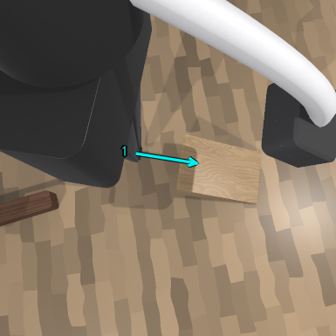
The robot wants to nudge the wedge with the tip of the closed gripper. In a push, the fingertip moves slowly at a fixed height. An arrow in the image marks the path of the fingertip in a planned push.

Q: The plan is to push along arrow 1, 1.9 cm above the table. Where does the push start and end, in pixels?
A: From (136, 153) to (196, 163)

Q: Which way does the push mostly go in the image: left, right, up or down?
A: right

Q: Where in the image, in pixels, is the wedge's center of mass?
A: (209, 169)

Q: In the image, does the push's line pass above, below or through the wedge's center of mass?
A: Through it

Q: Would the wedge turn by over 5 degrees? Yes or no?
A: No
